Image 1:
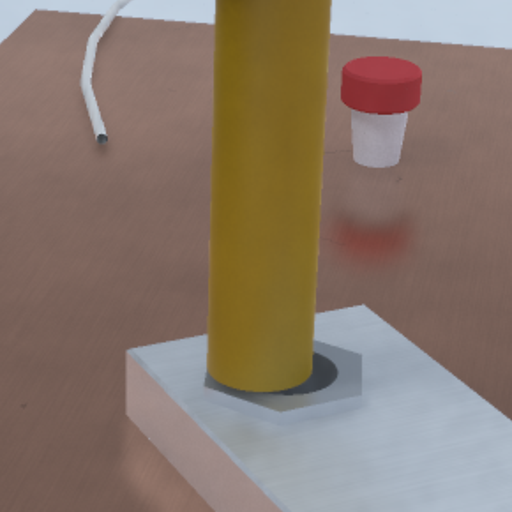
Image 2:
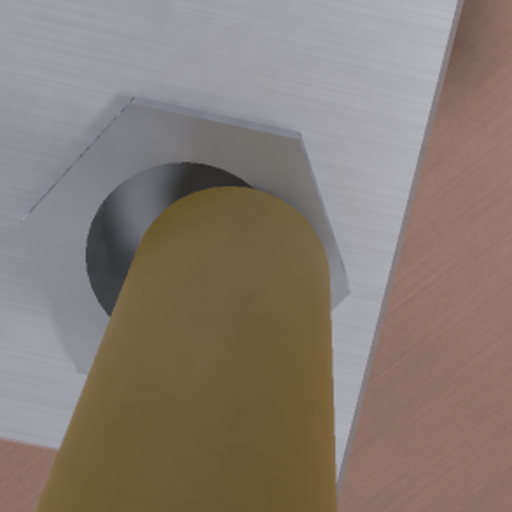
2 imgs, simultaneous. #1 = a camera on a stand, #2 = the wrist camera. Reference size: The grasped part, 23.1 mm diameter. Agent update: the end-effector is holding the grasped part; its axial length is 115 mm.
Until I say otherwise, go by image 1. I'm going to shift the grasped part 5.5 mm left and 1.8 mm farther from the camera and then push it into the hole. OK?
No. That move goes the wrong way. Shift the grasped part 5.5 mm right and 1.8 mm farther from the camera. Then guide it straight in.
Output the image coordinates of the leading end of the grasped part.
[259, 367]
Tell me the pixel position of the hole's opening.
[284, 370]
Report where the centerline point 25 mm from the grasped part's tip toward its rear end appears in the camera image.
[263, 262]
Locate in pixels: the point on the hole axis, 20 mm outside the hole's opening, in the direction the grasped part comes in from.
[288, 287]
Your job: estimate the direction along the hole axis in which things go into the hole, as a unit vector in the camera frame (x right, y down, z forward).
[-0.02, 0.88, 0.48]
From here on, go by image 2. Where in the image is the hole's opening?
[186, 258]
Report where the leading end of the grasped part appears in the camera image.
[231, 280]
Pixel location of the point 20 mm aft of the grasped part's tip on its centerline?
[219, 350]
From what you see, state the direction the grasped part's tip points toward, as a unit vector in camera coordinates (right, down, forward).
[0.00, -0.23, 0.97]
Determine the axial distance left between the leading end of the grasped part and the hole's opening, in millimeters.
1.3
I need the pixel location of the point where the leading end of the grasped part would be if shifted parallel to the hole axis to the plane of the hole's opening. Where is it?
[232, 276]
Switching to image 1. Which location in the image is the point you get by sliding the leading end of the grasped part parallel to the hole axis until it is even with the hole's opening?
[259, 372]
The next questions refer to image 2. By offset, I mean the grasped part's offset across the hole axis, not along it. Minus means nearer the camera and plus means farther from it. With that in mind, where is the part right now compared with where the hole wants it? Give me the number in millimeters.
+1.0 mm
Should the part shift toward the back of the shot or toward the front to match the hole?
Toward the front
